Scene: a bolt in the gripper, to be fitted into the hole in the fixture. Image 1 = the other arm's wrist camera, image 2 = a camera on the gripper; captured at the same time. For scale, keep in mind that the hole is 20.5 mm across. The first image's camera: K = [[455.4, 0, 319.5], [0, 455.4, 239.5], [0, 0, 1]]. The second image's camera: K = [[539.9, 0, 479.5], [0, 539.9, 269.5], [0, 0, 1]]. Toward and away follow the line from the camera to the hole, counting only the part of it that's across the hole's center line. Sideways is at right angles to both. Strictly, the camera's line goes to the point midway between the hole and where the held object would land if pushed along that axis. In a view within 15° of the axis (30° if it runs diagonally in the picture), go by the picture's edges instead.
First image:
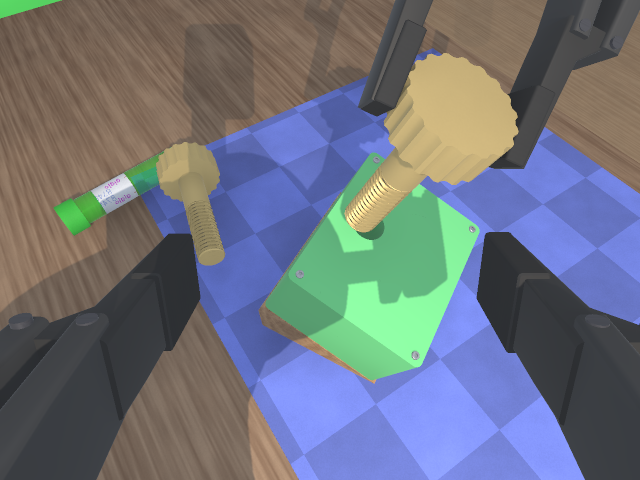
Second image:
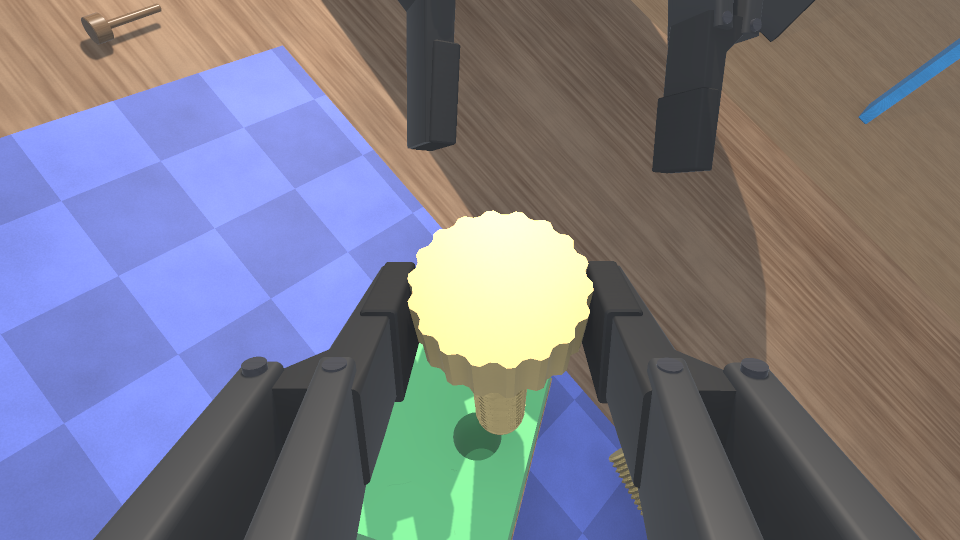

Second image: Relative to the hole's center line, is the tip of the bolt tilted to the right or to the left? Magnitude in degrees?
0°
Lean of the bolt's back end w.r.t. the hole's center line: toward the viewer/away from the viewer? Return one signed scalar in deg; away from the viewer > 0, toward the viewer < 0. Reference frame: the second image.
0
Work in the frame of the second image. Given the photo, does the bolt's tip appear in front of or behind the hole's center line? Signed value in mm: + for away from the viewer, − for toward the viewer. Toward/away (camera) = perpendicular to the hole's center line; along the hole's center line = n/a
5.3
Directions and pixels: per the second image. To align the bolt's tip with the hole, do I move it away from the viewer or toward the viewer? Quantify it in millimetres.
5.3 mm toward
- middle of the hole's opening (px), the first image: [368, 224]
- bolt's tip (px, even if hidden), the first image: [360, 217]
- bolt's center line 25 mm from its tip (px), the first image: [379, 196]
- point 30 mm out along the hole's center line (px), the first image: [391, 200]
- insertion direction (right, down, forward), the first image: [-0.32, 0.39, 0.87]
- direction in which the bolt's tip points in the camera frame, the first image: [-0.32, 0.39, 0.87]
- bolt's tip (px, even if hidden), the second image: [500, 411]
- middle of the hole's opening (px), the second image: [477, 435]
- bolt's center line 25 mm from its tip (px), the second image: [500, 389]
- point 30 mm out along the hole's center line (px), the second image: [474, 411]
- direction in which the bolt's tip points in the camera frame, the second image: [0.03, 0.56, 0.83]
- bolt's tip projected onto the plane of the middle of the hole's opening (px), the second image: [500, 422]
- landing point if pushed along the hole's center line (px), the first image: [351, 226]
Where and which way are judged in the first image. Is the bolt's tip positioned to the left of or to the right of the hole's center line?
left
